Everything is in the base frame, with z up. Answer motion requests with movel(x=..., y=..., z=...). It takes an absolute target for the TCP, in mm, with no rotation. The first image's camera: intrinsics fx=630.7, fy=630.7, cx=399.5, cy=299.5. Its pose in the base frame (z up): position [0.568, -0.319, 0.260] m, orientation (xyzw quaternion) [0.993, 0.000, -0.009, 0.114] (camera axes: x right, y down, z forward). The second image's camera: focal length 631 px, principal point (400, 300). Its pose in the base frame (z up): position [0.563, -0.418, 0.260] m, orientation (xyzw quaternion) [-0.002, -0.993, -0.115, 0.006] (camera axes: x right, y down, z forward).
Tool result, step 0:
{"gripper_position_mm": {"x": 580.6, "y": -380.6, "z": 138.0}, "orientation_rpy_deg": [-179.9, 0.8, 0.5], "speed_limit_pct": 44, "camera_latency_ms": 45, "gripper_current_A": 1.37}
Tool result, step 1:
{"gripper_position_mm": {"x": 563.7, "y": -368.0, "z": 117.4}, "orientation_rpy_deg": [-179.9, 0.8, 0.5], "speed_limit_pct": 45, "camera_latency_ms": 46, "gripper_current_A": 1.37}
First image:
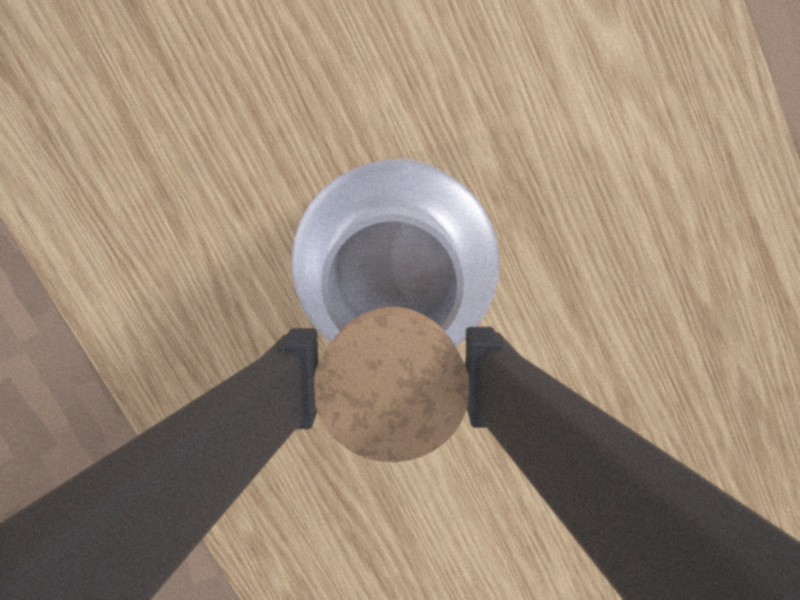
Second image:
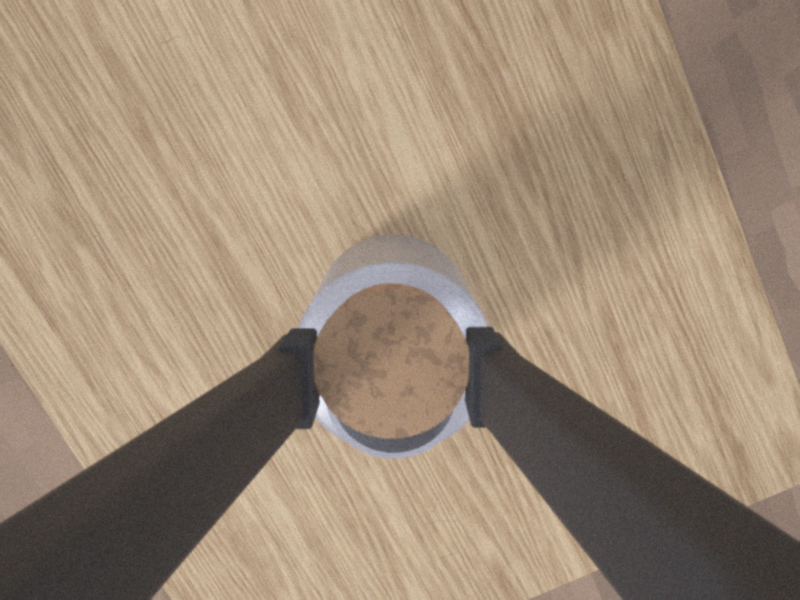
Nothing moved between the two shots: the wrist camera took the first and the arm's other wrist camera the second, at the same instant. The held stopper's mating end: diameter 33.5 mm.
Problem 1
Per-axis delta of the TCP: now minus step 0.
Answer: {"x": -16.9, "y": 12.6, "z": -20.6}

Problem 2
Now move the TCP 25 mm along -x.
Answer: movel(x=538.7, y=-368.0, z=117.4)
